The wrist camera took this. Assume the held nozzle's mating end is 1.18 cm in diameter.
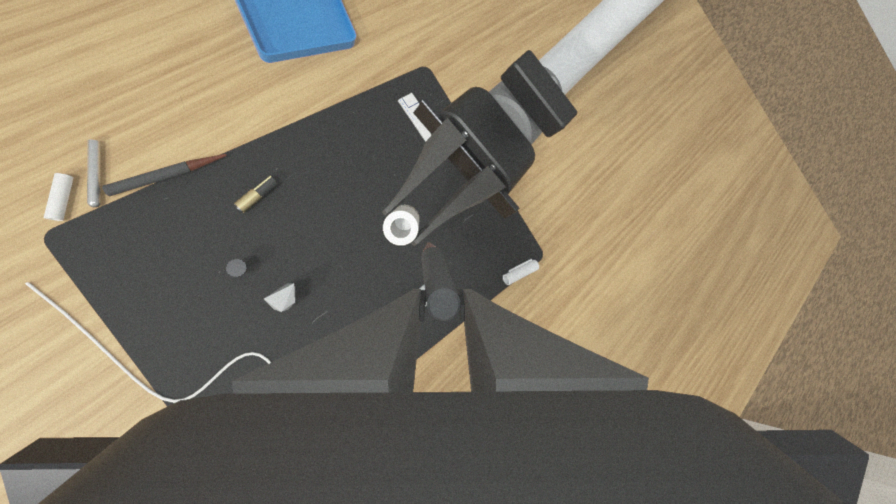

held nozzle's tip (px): (428, 244)
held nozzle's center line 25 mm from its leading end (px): (430, 251)
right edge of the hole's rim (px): (411, 228)
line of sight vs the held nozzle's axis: 11 deg
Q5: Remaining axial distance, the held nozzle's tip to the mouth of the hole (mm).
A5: Can't tell exactly when looking along the axis: roughly 0 to 20 mm. A side view would settle it.
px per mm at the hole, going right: 1.5
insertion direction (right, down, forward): [-0.05, -0.20, 0.98]
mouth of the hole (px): (400, 228)
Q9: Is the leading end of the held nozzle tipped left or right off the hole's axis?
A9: left
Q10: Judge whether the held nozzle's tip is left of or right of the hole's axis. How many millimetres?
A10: 19 mm right
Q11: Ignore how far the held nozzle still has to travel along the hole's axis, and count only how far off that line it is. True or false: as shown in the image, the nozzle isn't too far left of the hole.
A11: True
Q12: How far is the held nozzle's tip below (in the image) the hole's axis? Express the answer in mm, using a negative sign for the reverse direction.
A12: 9
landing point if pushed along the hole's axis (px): (428, 241)
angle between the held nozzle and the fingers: 4 deg
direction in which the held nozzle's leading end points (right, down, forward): [-0.09, -0.20, 0.97]
